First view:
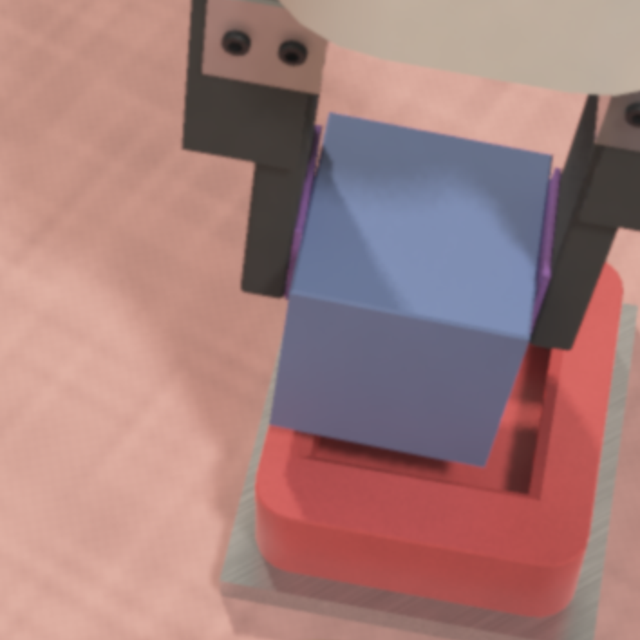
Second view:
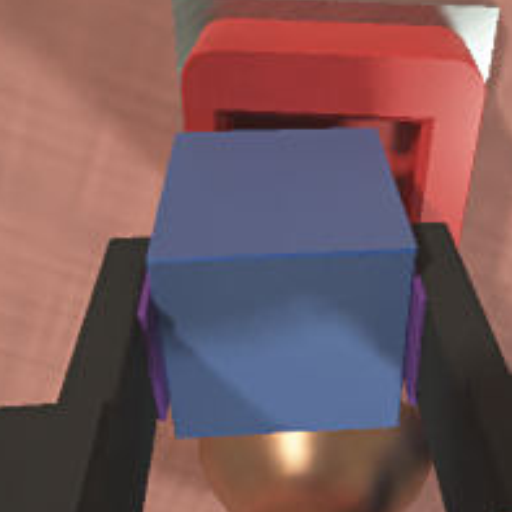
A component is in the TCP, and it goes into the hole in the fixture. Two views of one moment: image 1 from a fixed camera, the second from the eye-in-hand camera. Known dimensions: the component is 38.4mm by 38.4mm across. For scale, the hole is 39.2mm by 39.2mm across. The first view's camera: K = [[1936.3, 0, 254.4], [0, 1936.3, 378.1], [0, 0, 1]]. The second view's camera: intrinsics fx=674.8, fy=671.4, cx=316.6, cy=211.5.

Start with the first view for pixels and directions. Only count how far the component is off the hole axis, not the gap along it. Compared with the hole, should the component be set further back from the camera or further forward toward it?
Further forward
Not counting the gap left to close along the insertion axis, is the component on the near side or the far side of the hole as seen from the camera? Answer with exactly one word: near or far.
far
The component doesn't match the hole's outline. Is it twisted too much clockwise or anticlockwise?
anticlockwise
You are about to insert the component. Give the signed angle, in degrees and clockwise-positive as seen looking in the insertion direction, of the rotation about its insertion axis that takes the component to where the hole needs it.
+2°
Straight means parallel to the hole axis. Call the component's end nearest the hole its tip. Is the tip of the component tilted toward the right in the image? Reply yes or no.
no
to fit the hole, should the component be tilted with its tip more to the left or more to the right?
right
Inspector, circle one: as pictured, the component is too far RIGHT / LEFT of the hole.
Left
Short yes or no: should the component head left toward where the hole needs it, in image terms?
No
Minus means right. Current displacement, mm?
8 mm
